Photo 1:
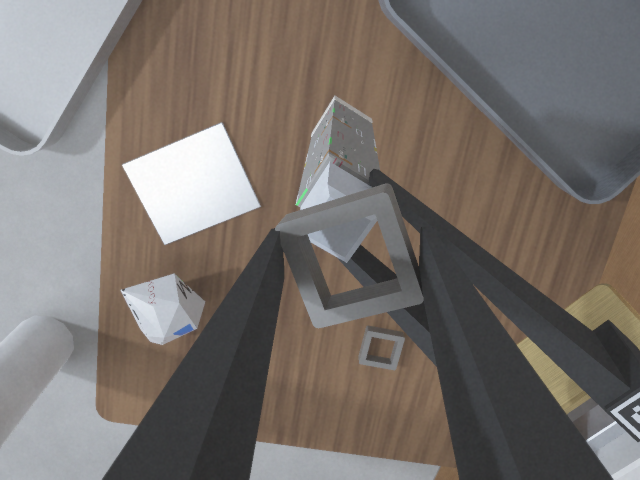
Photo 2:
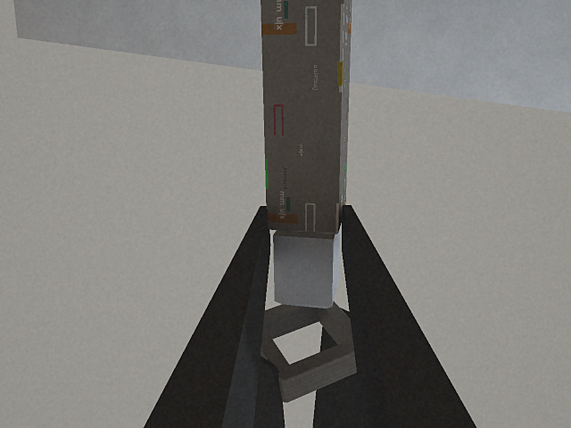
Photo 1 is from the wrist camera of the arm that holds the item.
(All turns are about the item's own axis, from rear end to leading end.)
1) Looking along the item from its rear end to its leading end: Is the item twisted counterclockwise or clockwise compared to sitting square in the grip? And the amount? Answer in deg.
19 degrees counterclockwise
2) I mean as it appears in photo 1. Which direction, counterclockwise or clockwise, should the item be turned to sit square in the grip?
Clockwise
